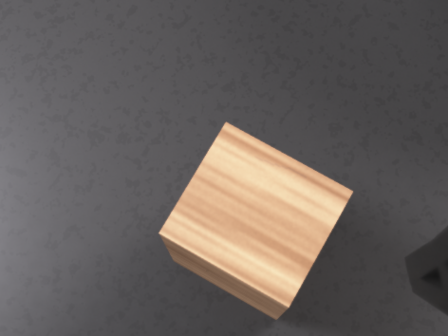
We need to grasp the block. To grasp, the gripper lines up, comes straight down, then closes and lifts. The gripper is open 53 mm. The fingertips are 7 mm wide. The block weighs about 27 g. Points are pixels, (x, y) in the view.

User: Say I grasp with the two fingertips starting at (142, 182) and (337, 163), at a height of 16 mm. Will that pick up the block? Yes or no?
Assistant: No
